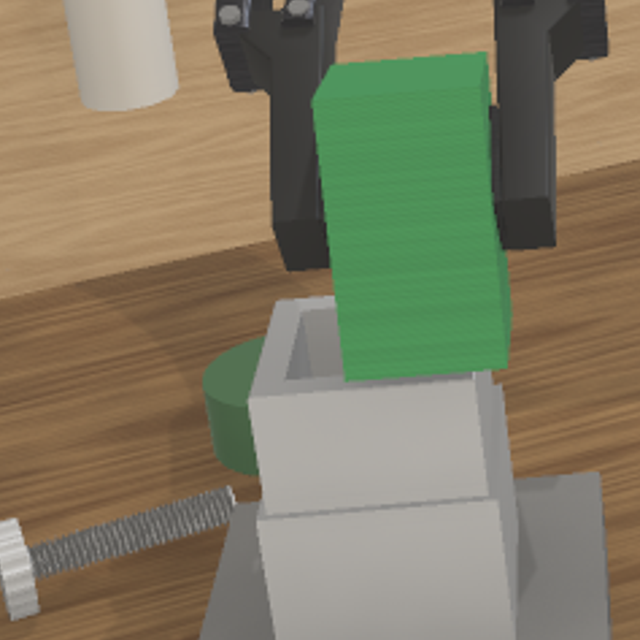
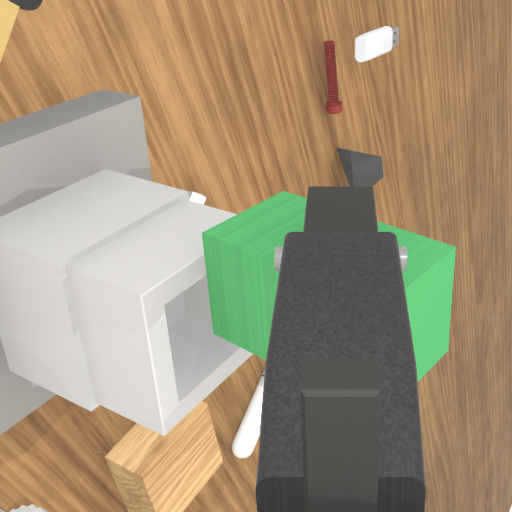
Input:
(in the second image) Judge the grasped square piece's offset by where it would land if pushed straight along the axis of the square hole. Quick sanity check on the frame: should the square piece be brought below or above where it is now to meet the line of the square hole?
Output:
Below
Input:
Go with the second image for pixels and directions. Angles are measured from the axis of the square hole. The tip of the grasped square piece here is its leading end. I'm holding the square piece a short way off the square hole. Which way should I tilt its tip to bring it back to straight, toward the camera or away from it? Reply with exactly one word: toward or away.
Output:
toward
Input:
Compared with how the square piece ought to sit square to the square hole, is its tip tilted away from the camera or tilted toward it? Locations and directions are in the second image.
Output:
Away from the camera
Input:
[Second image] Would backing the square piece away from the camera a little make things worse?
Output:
Yes
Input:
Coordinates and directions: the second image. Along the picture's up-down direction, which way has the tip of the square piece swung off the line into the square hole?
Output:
Upward
